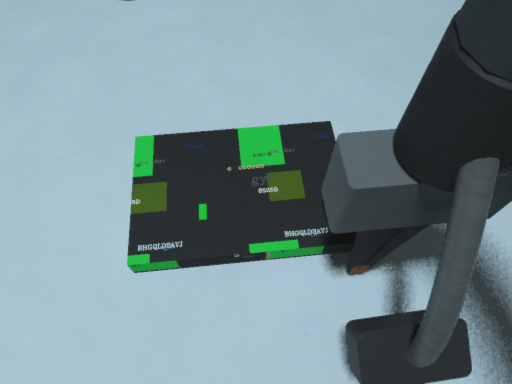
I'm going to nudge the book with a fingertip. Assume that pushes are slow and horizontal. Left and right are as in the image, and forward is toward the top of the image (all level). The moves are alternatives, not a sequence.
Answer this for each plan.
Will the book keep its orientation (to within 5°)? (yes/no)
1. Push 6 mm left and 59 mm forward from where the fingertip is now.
no
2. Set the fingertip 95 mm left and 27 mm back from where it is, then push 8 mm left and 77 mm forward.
yes
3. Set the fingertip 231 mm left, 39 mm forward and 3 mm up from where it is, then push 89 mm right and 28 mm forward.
yes
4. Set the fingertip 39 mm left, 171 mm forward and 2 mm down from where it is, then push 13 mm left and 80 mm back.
no
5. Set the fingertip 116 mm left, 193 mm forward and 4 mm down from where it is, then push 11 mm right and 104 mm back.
yes
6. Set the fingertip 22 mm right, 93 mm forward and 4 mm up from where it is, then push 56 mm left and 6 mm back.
yes
